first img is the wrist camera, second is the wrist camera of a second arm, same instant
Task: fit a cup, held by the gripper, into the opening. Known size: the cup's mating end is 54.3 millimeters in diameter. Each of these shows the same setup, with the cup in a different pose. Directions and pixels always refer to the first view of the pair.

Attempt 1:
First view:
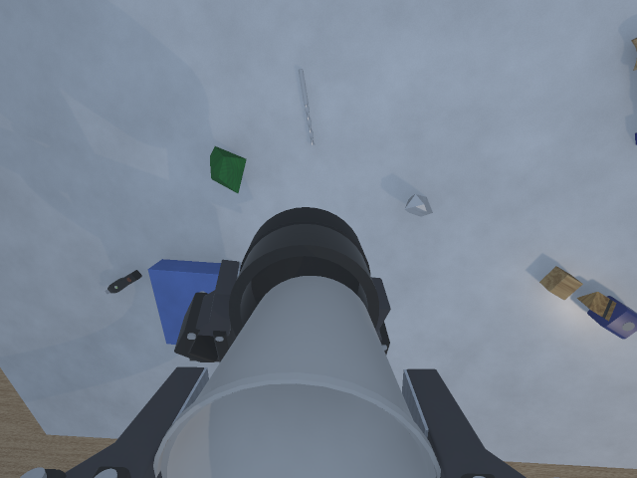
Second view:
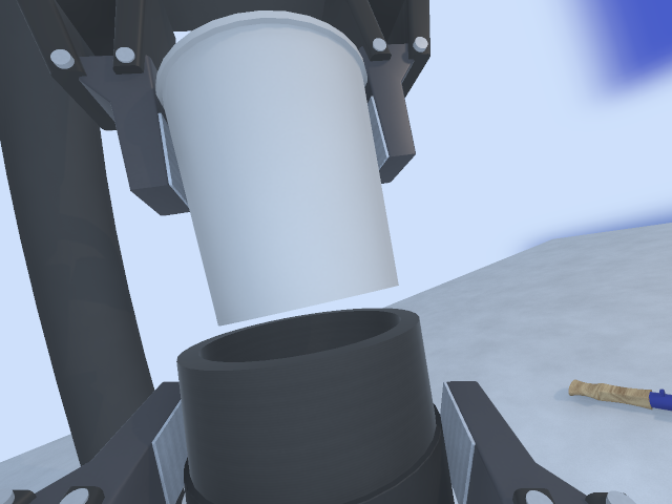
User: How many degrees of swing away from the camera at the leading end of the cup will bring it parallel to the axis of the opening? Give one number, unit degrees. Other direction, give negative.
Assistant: -6
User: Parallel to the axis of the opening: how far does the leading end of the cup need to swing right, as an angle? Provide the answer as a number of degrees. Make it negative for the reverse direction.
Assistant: -3

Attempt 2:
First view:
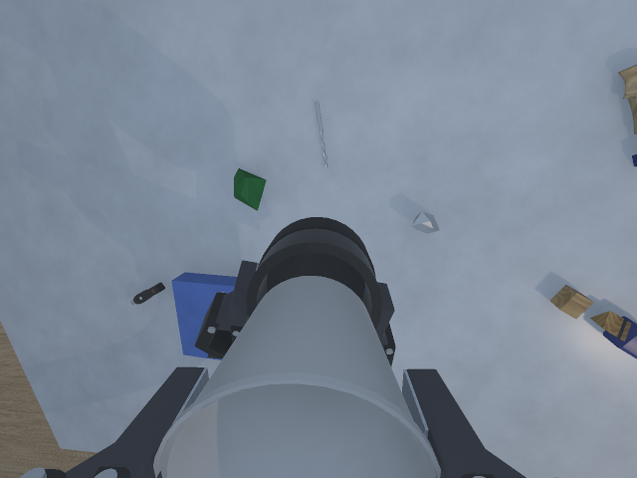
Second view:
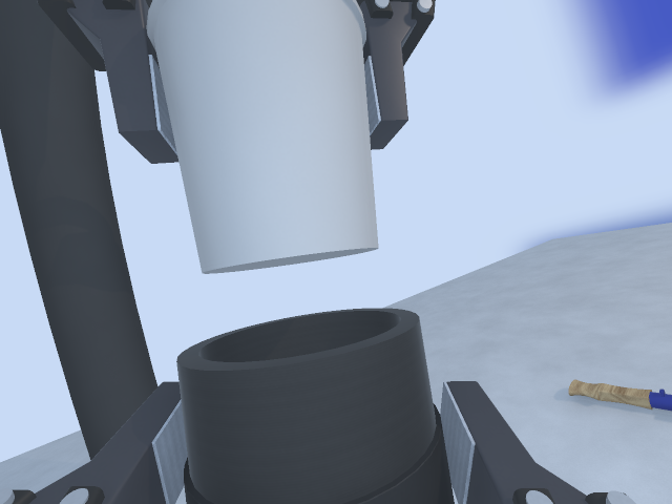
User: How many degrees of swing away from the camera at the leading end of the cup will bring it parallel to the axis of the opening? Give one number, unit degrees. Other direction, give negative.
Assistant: 0
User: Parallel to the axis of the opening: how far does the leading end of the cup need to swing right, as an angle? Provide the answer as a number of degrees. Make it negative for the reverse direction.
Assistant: 0

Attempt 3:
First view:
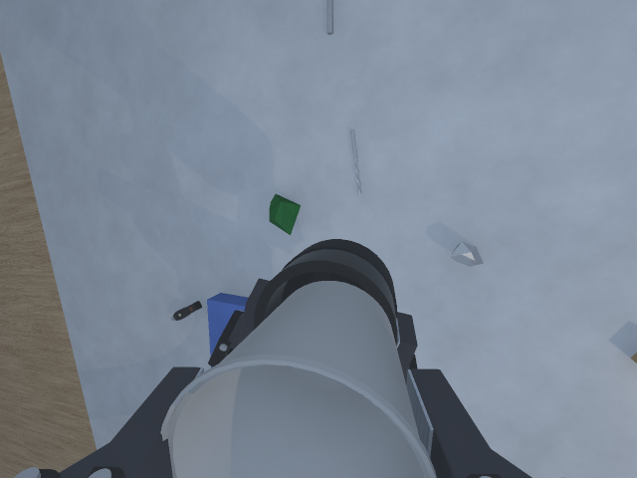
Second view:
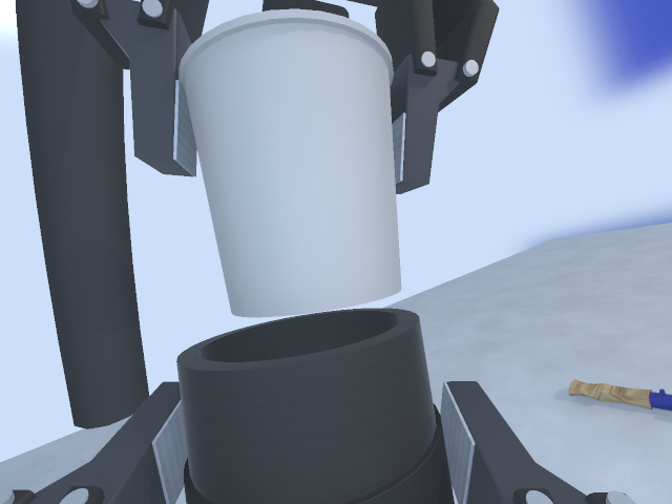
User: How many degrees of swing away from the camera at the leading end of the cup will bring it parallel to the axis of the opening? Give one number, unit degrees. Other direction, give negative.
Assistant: 2
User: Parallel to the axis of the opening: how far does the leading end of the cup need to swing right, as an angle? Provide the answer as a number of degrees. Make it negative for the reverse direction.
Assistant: 1

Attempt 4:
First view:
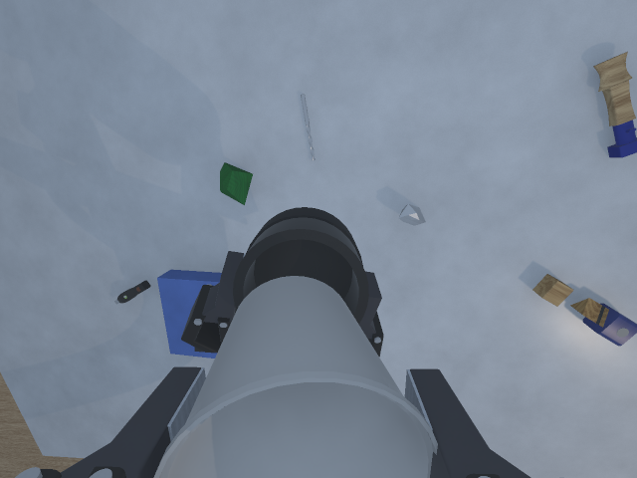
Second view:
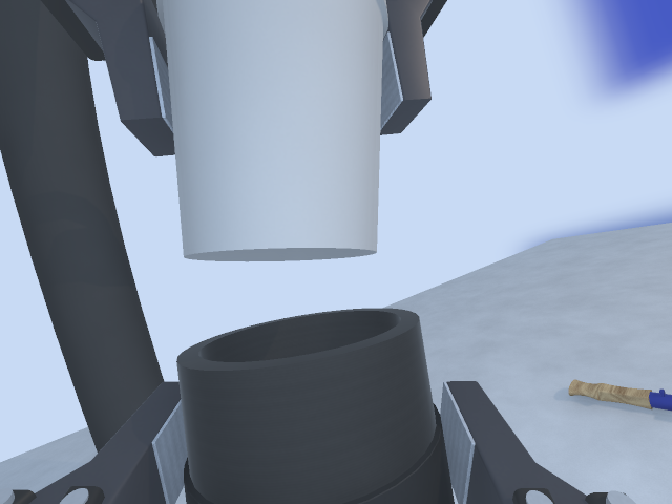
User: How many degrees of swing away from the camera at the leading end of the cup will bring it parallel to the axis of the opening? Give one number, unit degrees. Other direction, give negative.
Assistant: -1
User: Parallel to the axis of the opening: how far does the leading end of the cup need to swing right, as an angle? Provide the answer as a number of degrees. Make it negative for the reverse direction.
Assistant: 6
